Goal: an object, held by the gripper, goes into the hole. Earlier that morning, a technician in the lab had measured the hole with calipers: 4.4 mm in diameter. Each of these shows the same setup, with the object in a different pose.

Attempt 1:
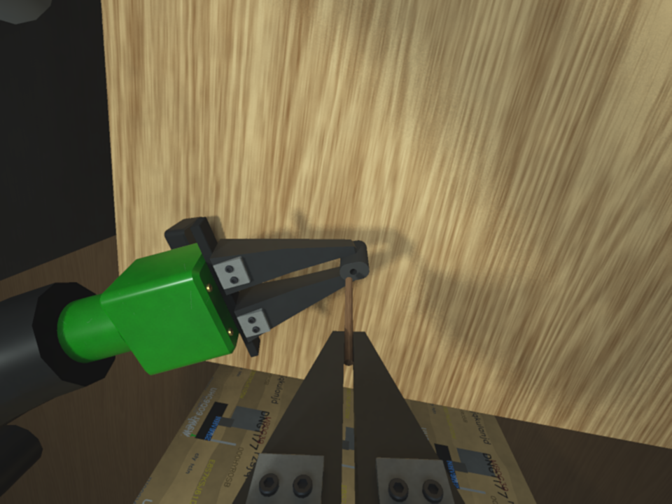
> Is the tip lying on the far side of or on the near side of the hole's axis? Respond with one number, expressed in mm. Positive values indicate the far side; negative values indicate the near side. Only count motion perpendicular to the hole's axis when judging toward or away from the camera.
-2.7
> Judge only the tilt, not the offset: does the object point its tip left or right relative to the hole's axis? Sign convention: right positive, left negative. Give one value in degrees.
0.2
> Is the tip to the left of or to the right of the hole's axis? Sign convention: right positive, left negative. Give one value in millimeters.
-2.8
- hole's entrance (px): (353, 272)

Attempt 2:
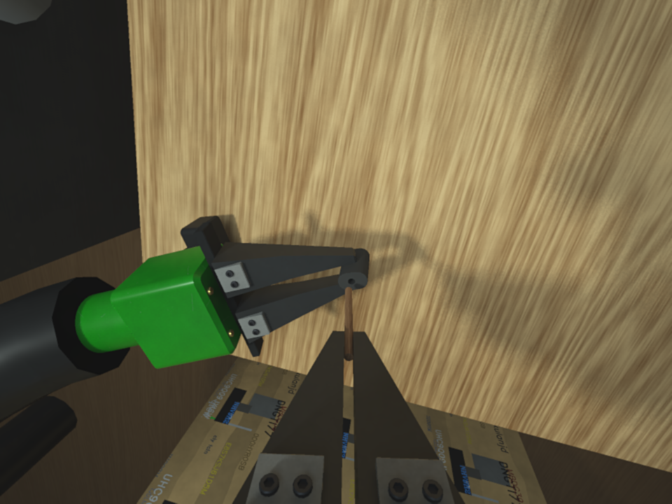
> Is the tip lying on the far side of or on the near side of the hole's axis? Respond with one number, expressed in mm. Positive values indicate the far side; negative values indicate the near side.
-0.4
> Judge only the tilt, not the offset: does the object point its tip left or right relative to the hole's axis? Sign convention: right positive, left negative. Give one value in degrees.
-4.7
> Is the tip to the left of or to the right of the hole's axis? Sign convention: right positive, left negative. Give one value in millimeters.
-0.9
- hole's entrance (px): (351, 281)

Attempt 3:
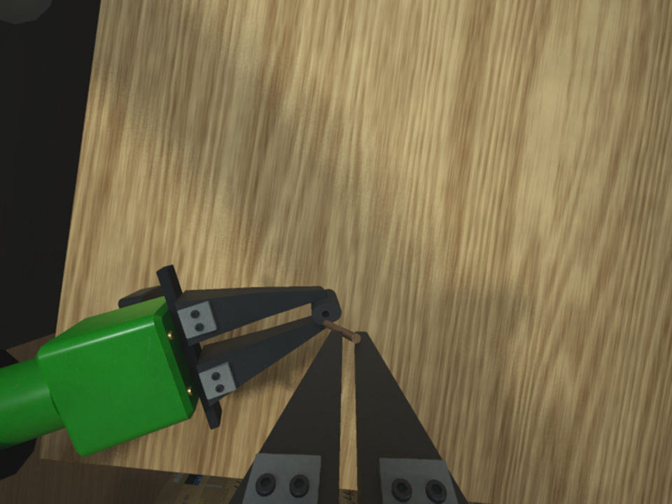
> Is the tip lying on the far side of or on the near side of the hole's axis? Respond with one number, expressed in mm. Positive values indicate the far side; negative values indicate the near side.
4.1
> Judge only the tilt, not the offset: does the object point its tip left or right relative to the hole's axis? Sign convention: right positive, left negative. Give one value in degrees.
-11.2
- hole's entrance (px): (325, 314)

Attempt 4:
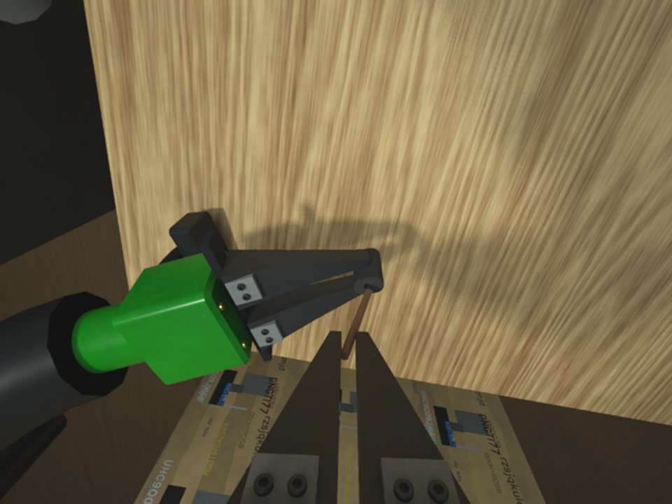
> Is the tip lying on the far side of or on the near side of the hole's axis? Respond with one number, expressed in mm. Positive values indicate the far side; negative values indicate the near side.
-1.5
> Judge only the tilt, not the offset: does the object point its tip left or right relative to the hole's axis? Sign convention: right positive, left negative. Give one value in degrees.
12.1
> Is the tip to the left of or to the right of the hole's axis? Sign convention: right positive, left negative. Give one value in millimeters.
0.3
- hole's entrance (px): (367, 286)

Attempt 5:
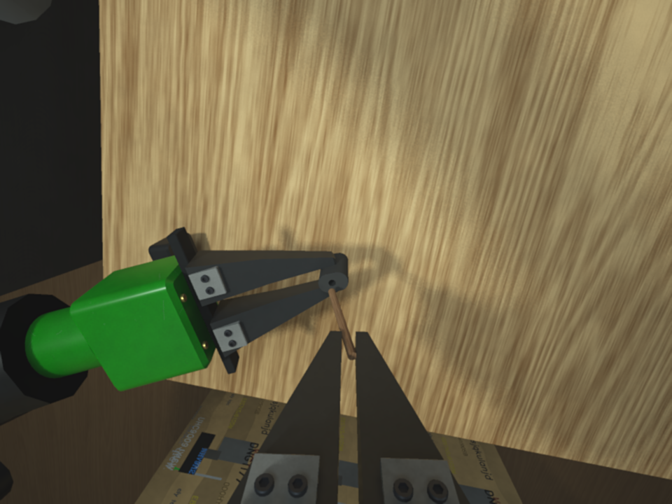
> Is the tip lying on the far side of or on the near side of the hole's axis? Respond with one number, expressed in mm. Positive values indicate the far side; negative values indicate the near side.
1.6
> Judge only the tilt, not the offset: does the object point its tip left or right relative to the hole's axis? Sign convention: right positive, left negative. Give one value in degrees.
-11.2
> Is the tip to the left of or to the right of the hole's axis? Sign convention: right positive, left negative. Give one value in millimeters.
0.2
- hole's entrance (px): (332, 283)

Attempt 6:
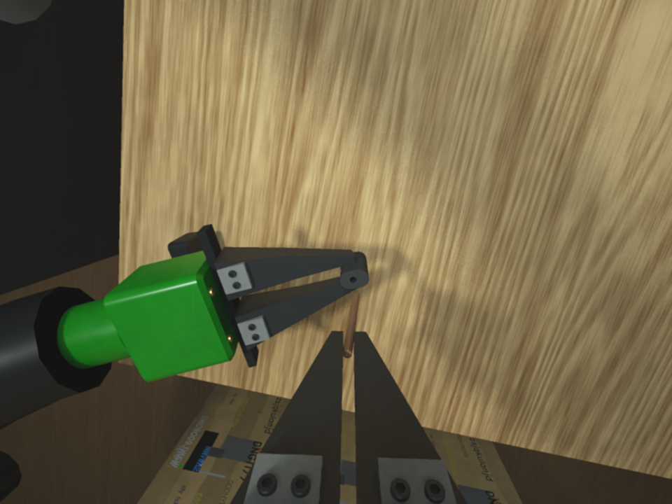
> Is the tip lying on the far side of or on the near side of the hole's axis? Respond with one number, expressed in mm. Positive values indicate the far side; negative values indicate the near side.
2.9
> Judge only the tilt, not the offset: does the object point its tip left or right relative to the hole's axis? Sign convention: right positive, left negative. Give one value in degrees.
5.1
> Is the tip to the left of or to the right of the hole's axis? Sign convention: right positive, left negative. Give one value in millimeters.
1.5
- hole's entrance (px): (353, 280)

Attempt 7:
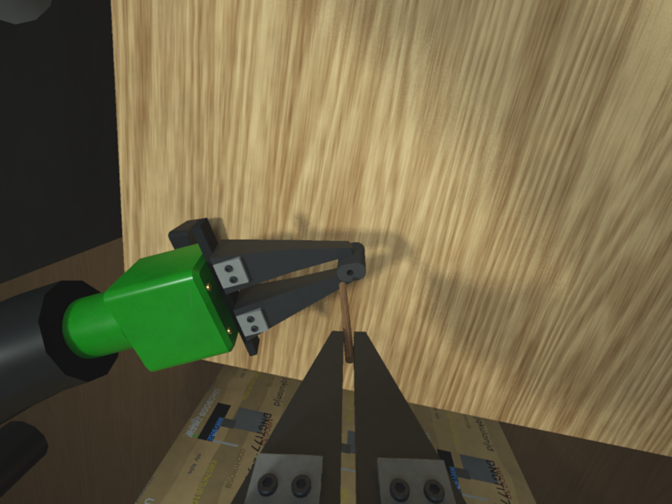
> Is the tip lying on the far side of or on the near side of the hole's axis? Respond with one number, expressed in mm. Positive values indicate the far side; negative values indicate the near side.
-0.9
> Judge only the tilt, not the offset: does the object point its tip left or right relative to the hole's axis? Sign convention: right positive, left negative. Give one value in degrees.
-5.3
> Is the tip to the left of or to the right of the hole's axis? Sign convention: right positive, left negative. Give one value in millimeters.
-4.4
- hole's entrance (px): (350, 273)

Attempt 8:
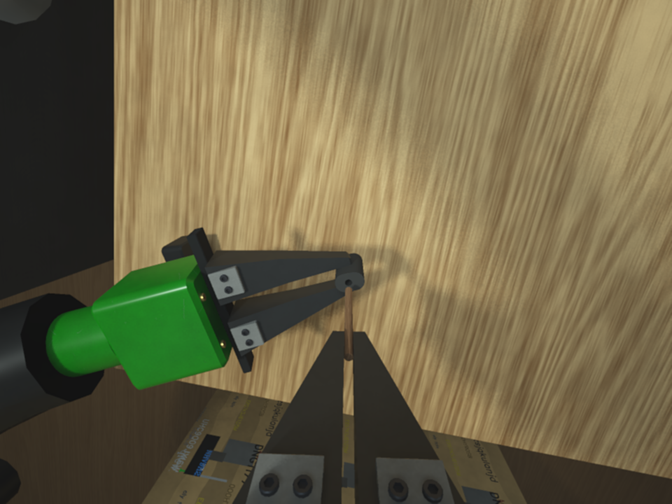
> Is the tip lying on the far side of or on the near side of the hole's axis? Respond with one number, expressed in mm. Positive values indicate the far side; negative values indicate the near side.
0.0
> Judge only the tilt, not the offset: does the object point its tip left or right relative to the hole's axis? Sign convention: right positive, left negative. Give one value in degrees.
0.0
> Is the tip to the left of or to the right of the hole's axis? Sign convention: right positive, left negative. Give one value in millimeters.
0.0
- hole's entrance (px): (348, 282)
